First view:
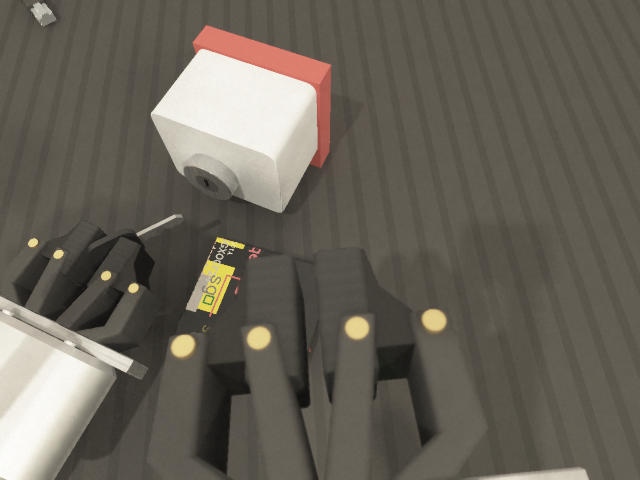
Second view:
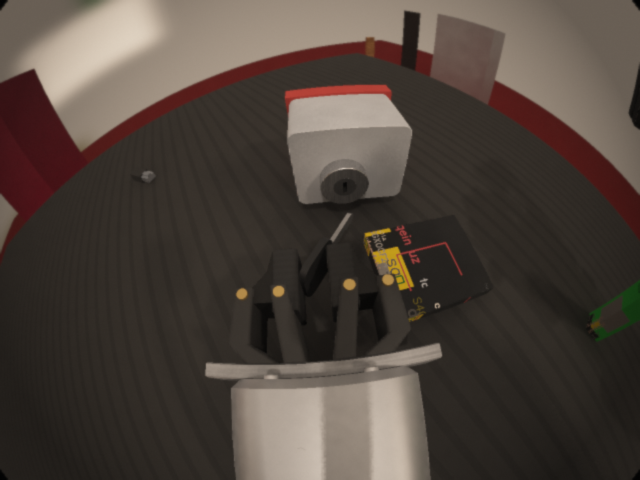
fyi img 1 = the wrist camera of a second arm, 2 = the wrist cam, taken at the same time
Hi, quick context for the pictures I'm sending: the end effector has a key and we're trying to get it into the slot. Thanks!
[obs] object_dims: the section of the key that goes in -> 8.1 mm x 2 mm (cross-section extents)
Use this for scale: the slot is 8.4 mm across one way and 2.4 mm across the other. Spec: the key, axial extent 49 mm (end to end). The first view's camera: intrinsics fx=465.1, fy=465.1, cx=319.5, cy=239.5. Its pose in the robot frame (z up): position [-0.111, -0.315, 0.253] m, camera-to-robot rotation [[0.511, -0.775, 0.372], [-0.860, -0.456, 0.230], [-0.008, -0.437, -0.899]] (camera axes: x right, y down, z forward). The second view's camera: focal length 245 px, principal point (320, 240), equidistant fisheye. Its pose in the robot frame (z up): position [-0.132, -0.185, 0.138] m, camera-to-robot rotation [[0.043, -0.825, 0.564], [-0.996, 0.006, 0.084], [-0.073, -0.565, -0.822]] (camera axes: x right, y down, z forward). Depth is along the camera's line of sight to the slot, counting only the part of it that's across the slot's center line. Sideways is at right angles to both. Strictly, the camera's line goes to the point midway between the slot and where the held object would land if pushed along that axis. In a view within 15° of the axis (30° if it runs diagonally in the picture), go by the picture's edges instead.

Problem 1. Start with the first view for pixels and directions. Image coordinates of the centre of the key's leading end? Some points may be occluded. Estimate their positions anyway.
(182, 217)
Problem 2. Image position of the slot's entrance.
(207, 183)
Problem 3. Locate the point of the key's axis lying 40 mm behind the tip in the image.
(109, 253)
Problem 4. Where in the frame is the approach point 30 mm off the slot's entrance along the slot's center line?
(178, 228)
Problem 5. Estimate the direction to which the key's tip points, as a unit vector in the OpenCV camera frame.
[0.85, -0.47, 0.25]
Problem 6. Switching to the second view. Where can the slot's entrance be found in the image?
(345, 187)
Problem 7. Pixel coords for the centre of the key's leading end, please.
(351, 215)
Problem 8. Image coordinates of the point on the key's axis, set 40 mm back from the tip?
(313, 274)
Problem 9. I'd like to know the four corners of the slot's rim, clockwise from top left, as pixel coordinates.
(343, 182), (347, 181), (346, 192), (343, 192)
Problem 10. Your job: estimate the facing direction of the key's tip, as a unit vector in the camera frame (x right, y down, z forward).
[0.50, -0.72, 0.48]
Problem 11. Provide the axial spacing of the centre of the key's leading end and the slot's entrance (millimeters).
24.5 mm
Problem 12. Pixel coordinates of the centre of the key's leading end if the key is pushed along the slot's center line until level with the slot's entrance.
(344, 184)
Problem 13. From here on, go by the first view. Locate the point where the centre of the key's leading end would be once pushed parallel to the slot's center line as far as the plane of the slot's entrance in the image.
(206, 181)
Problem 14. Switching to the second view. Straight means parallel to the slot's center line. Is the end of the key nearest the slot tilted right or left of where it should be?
right
